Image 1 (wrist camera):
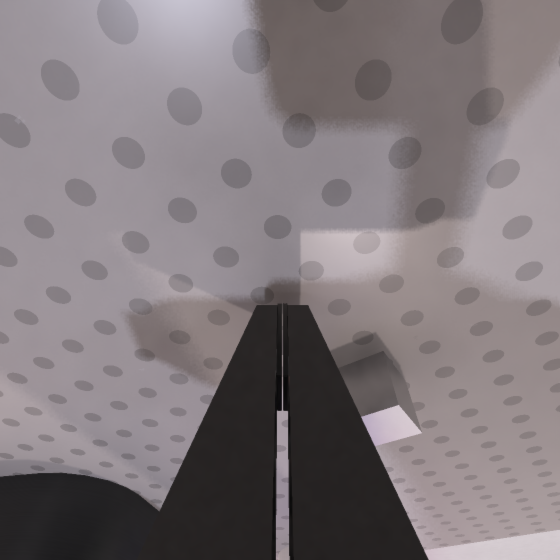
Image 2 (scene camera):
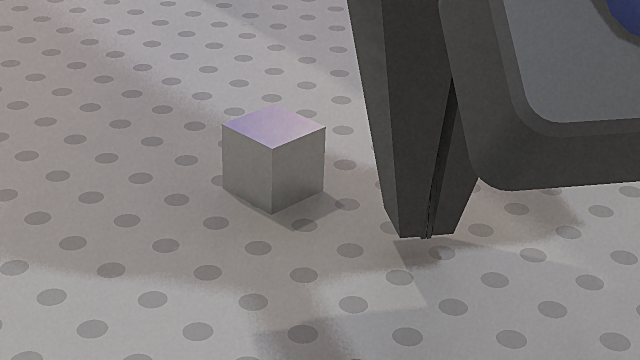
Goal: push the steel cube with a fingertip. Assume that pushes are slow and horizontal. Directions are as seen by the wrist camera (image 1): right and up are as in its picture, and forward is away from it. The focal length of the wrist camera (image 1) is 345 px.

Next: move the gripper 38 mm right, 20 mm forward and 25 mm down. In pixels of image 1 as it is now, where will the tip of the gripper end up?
[387, 383]

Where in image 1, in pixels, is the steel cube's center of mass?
[374, 400]

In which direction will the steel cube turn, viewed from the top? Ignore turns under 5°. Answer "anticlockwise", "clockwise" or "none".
clockwise

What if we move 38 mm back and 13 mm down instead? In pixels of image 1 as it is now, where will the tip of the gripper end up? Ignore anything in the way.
[283, 413]

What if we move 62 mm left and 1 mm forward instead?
[76, 321]

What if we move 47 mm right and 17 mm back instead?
[472, 329]
